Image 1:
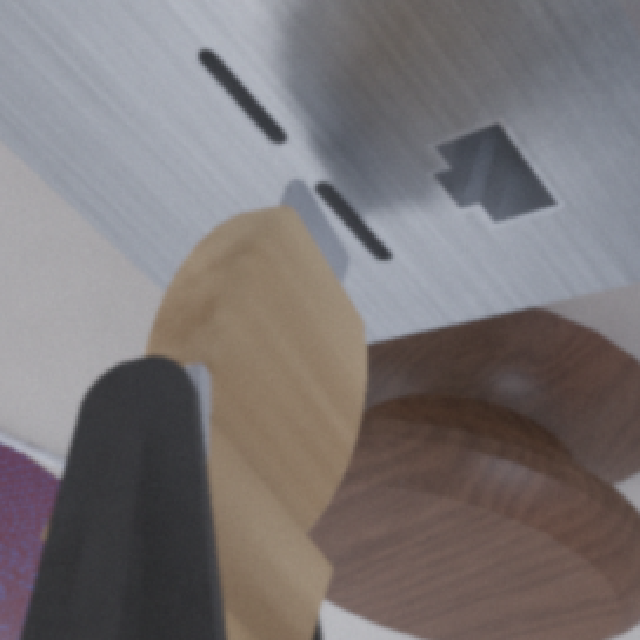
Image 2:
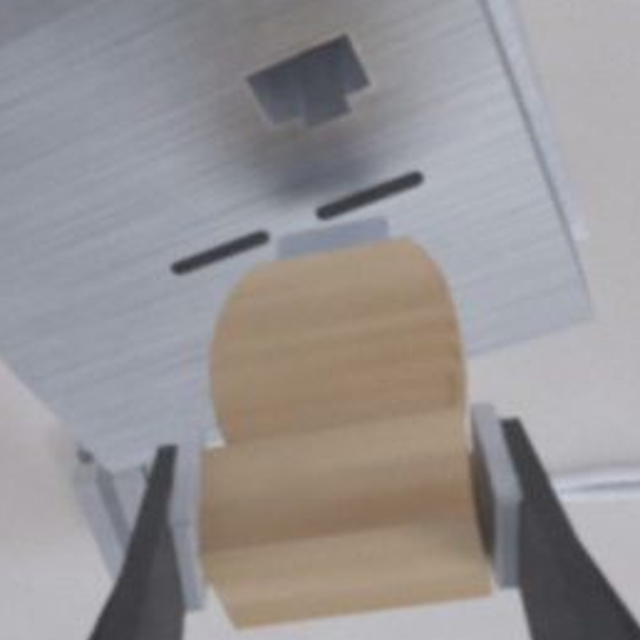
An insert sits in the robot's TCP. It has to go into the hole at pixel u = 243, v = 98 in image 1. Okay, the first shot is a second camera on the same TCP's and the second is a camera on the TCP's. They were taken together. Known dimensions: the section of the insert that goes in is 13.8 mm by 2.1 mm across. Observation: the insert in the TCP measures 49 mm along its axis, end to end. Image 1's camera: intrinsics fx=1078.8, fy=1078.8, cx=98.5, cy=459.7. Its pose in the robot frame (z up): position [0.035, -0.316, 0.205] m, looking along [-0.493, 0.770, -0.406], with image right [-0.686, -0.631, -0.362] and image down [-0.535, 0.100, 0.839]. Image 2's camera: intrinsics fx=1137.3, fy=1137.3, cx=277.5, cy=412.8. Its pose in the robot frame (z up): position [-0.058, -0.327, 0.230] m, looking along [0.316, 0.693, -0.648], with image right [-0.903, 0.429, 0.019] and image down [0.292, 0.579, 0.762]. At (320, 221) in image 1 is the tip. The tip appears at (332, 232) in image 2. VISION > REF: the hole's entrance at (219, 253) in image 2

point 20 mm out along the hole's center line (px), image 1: (180, 241)
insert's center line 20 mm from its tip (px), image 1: (266, 364)
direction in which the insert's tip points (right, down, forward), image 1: [0.36, -0.83, 0.43]
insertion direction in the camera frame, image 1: [0.36, -0.84, 0.41]
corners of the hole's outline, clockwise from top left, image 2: (167, 264), (264, 227), (273, 241), (176, 277)
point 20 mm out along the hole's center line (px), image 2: (217, 369)
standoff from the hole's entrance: 4.2 mm
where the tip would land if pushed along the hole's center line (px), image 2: (330, 209)
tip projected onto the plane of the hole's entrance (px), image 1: (330, 193)

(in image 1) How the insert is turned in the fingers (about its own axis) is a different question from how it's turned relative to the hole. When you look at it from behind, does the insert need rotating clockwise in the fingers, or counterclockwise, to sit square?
clockwise

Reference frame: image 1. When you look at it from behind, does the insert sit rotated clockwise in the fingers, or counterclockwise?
counterclockwise

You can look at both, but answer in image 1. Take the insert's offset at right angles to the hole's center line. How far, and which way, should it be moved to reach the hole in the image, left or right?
12.6 mm left

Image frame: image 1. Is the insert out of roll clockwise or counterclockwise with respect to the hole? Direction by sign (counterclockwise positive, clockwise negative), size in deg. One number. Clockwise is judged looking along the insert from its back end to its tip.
-10.8

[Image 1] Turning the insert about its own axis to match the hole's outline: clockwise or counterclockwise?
counterclockwise

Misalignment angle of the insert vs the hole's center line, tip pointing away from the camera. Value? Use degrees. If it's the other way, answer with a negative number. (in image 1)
1.4

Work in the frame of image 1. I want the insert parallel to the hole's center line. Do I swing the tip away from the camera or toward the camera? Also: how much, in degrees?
toward, 1.4°

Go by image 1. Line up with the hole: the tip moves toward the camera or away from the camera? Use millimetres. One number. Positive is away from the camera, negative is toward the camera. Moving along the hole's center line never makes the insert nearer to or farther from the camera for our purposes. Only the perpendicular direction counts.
-8.9

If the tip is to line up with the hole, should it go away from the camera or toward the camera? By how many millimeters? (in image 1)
toward, 8.9 mm
